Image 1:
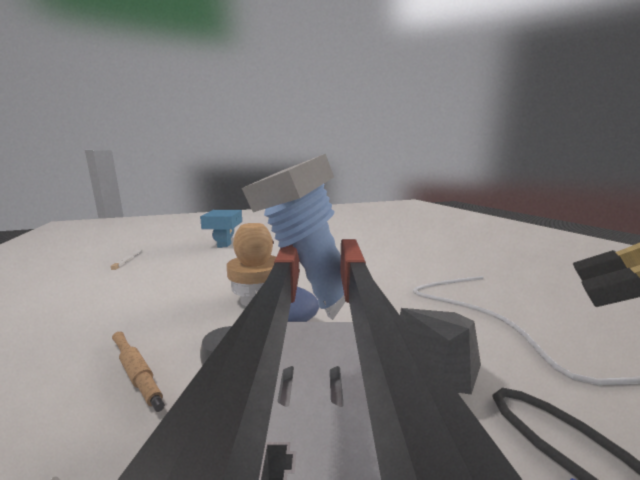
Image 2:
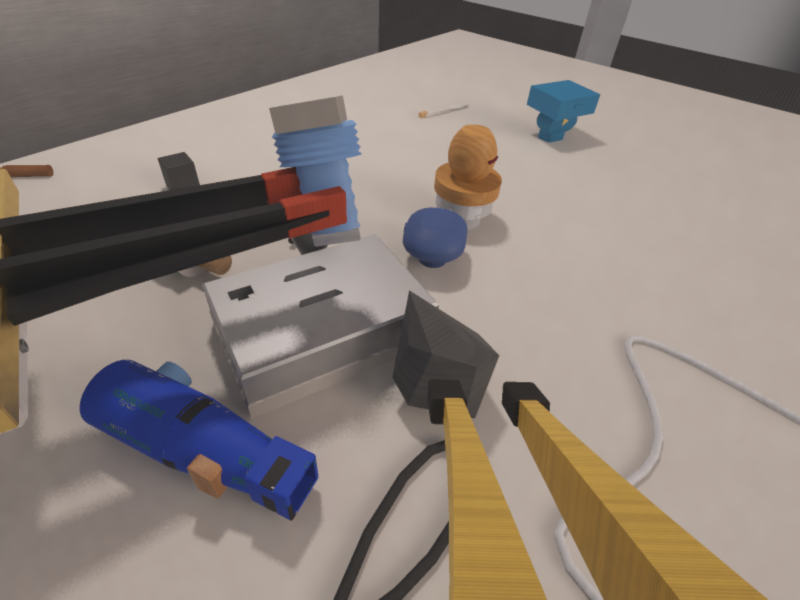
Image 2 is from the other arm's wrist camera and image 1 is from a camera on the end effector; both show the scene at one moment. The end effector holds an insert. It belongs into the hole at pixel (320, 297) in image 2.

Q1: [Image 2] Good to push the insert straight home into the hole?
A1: No. Swing the insert's back end 9° right and 20° towards the camera, pivoting on its tip. Twist it 30° counterclockwise, as seen from its back end. Shift the insert 10.3 mm left and 1.8 mm towards the camera. Then slide it straight in.
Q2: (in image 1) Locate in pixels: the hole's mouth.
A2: x=335, y=384
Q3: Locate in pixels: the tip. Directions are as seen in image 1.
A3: x=340, y=304
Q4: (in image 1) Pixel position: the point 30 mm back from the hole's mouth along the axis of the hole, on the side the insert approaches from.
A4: x=337, y=321
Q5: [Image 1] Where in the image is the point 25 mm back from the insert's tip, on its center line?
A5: x=319, y=253
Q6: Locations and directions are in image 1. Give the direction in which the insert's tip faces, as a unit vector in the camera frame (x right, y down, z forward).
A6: [0.36, 0.89, 0.27]
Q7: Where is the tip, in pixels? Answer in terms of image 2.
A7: x=338, y=242
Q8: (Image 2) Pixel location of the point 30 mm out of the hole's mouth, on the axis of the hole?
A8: x=315, y=249
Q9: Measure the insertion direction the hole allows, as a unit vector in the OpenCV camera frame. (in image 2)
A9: [-0.05, 0.73, 0.68]
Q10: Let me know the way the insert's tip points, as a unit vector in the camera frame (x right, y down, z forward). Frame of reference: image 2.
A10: [0.15, 0.89, 0.42]
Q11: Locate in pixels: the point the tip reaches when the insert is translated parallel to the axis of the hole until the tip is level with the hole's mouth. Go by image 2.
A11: x=340, y=293
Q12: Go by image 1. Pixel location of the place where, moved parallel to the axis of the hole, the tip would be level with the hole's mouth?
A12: x=339, y=368
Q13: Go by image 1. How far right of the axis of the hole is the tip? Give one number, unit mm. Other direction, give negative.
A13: 1.4
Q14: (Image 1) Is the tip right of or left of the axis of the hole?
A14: right
